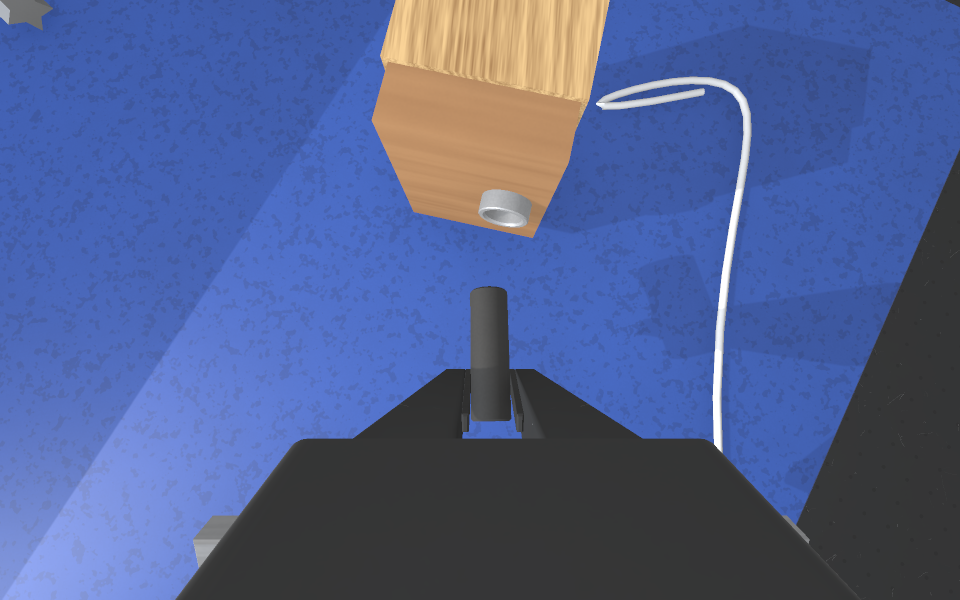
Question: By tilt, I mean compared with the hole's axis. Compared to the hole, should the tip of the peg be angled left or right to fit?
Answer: Right.
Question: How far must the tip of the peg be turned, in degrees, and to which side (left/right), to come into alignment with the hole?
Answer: 13 degrees, right
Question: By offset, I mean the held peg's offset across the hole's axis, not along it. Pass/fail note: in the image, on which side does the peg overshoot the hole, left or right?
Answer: Right
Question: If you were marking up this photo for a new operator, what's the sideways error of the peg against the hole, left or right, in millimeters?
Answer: Right, 0.7 mm
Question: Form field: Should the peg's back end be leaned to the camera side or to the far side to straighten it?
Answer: The back end should be leaned 9° to the far side.
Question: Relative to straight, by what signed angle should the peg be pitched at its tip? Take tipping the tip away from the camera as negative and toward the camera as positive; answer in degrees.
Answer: +9°
